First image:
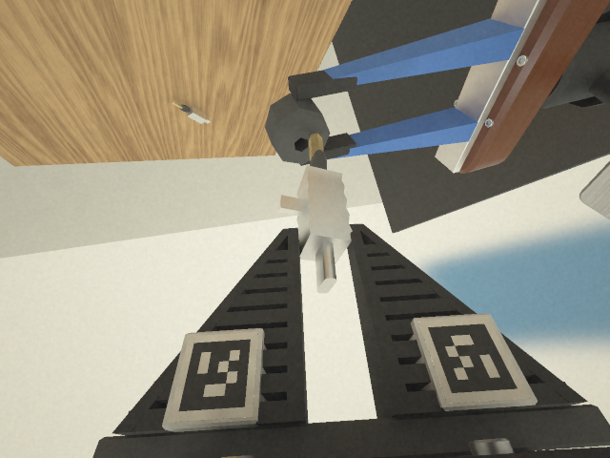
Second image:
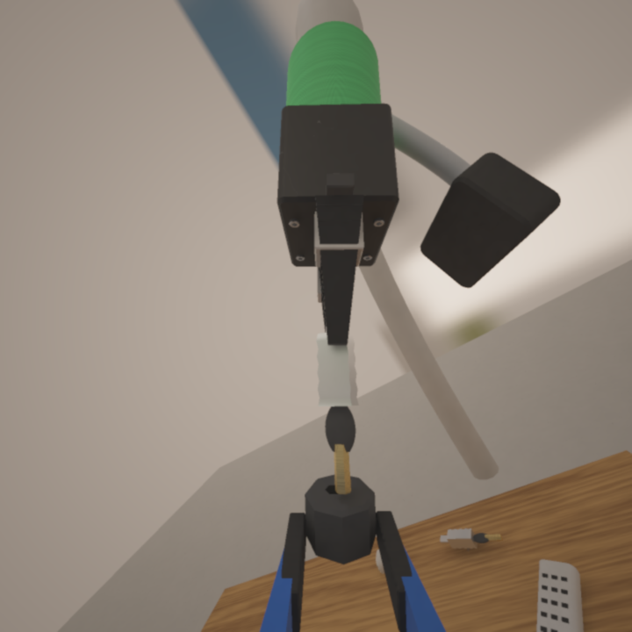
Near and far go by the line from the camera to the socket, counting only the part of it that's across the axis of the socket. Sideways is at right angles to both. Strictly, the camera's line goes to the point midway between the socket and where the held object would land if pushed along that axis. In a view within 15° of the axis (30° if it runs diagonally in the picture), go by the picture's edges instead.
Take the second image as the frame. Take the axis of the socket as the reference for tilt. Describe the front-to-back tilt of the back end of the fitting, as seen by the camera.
Leaning away from the camera
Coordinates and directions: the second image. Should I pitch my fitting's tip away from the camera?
Yes.
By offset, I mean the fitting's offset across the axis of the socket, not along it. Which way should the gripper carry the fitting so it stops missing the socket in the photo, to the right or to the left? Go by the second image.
It should carry it to the left.
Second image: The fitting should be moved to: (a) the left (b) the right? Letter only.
a
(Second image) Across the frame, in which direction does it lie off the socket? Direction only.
right
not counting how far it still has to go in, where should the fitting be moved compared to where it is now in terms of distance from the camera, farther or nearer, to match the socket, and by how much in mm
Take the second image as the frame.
farther, 6.3 mm
